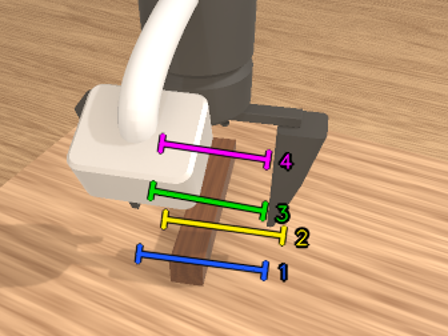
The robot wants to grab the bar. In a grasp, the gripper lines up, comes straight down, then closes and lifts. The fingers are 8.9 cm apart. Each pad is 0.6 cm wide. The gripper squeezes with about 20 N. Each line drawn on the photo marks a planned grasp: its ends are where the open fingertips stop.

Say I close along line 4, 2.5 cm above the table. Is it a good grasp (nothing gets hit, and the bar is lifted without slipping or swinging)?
No.
